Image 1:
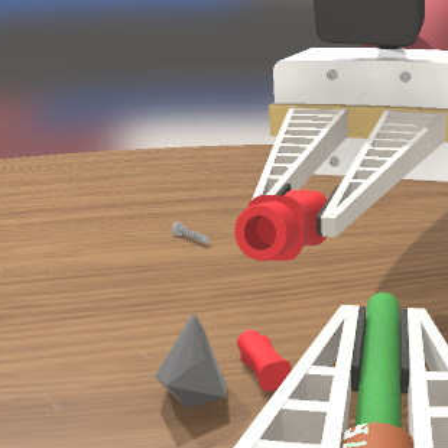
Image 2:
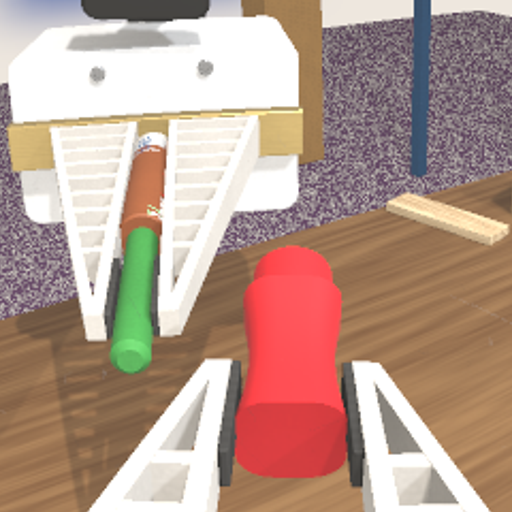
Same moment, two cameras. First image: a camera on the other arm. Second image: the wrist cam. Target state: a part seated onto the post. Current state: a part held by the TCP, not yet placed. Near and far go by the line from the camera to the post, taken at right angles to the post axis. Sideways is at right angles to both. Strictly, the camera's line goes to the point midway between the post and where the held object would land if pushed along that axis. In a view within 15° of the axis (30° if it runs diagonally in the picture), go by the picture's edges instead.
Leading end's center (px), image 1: (259, 232)
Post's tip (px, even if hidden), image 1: (383, 304)
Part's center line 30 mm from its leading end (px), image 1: (298, 219)
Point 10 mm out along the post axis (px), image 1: (384, 286)
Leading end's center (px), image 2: (293, 276)
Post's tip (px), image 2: (130, 361)
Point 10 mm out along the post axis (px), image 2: (127, 394)
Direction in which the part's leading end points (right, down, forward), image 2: [-0.03, -0.61, 0.79]
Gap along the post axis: 1.5 mm
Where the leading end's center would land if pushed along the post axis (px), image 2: (291, 272)
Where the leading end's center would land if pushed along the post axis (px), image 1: (258, 235)
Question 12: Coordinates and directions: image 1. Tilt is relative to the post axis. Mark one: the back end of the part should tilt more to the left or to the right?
left
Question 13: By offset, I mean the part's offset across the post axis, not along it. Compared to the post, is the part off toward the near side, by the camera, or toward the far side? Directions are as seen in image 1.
Toward the near side, 6.5 mm.
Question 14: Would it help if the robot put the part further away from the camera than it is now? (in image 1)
Yes
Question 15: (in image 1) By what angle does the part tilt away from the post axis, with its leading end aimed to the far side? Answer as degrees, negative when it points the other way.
-8
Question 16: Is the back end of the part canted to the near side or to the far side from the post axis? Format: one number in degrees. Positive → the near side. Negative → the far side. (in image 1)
-8
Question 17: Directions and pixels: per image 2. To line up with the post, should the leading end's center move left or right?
Left
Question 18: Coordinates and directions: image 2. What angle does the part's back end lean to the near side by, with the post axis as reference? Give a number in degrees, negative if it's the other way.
-11
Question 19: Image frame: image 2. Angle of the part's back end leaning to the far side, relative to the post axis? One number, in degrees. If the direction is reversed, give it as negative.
11
